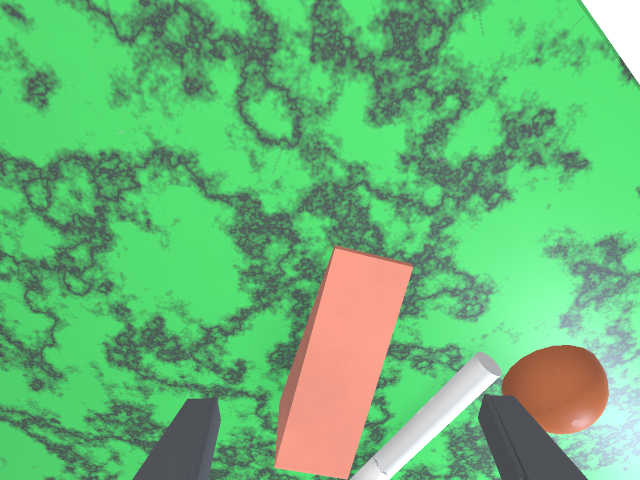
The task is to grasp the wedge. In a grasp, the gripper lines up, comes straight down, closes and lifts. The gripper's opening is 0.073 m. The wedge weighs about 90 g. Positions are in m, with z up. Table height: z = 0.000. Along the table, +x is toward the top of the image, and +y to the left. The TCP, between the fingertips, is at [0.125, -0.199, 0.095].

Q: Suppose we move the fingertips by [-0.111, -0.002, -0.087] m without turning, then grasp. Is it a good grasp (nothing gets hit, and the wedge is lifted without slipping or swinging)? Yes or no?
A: Yes

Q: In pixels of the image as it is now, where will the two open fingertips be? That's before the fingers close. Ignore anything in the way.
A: [273, 412] and [398, 411]

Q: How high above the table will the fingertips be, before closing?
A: 0.007 m

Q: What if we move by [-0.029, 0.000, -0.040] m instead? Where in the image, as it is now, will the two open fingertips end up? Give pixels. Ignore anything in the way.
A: [247, 371] and [432, 370]

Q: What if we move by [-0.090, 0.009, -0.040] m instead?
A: [237, 467] and [395, 465]

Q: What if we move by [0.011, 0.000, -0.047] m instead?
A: [240, 278] and [441, 277]

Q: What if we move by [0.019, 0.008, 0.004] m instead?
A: [173, 370] and [468, 367]

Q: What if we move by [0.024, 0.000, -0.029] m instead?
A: [228, 276] and [463, 275]
